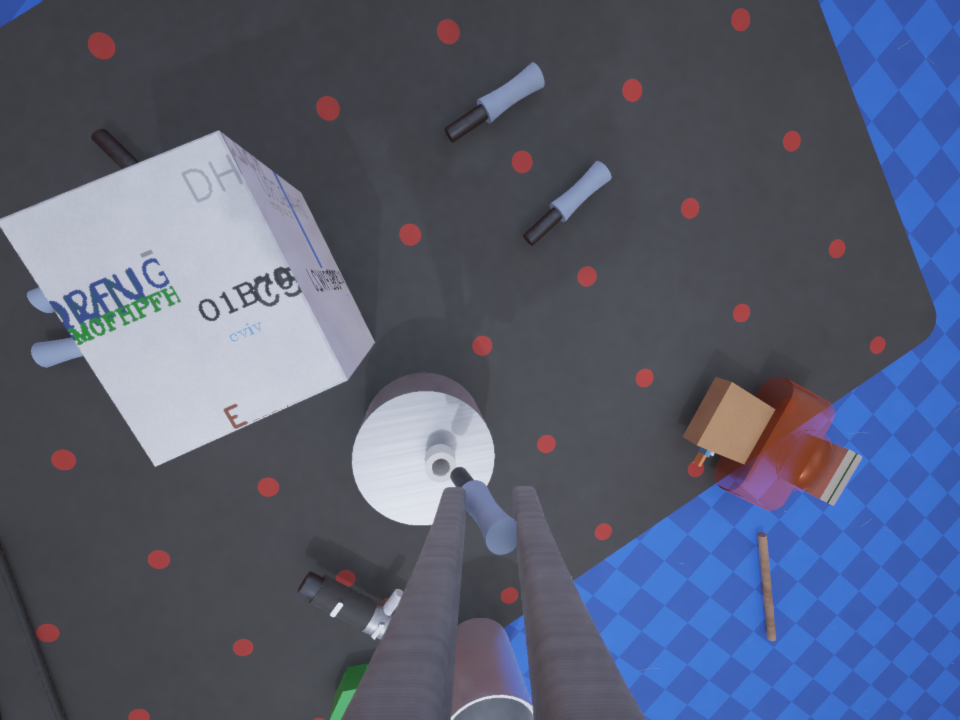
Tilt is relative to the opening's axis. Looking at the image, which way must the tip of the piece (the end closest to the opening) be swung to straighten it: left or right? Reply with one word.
right

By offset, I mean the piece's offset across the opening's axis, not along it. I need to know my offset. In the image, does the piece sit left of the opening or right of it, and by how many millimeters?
Right of it, 6 mm

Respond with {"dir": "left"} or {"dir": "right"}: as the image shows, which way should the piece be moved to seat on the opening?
{"dir": "left"}
